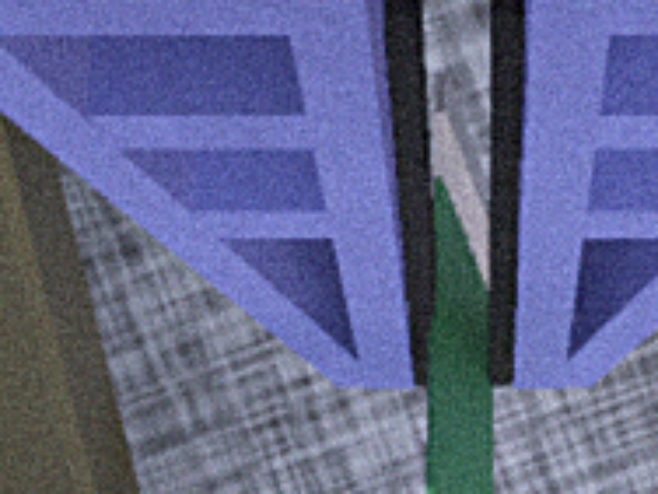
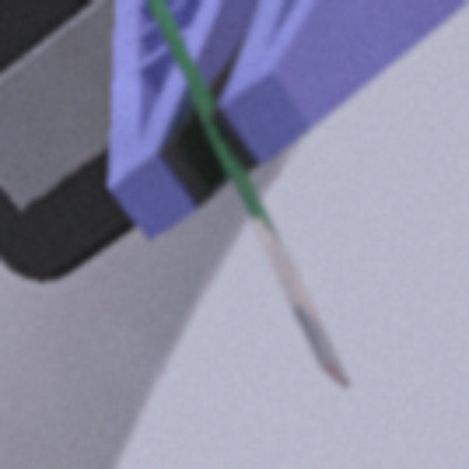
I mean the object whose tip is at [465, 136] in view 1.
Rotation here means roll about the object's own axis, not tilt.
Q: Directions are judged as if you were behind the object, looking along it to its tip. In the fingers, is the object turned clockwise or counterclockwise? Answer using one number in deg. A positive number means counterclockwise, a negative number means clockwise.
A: 18
